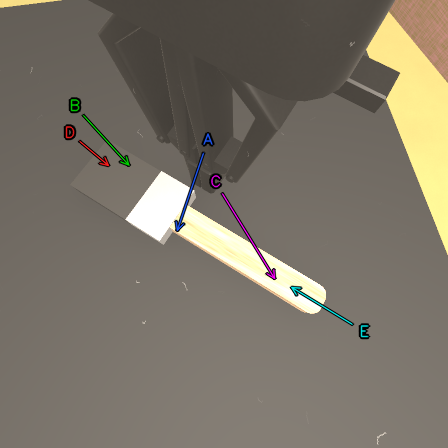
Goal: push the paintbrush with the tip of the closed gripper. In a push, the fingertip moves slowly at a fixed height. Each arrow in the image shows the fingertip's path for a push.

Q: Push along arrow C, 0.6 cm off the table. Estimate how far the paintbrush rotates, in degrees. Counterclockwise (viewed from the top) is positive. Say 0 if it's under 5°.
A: -11

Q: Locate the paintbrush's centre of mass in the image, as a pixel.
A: (180, 219)
